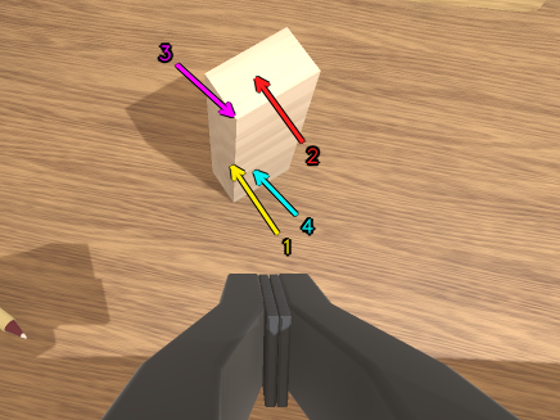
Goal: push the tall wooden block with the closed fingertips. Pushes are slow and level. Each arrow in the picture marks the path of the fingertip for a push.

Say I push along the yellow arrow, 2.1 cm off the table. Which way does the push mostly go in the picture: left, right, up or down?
up

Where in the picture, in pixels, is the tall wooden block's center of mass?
[255, 131]

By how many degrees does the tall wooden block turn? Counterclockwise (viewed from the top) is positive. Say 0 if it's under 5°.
-44
